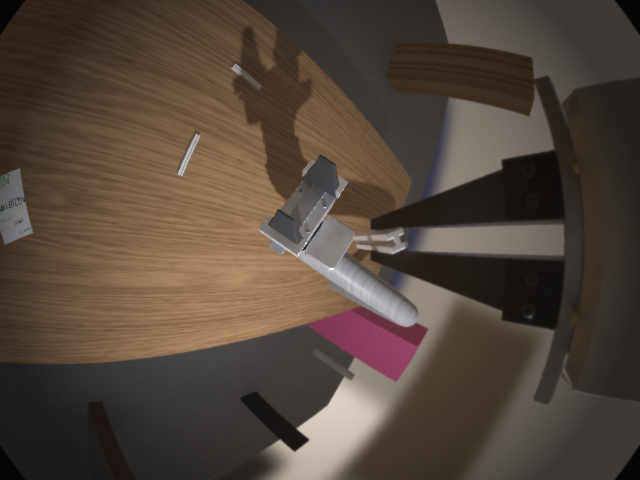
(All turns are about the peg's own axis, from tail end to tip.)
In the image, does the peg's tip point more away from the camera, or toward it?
away
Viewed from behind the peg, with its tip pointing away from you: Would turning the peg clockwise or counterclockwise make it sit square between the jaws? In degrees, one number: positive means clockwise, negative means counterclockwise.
21
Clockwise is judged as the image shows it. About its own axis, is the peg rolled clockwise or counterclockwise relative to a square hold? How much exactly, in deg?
21° counterclockwise
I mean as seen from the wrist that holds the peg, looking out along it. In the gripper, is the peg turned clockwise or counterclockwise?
counterclockwise
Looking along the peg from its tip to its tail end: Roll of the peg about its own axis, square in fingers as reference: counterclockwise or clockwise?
clockwise
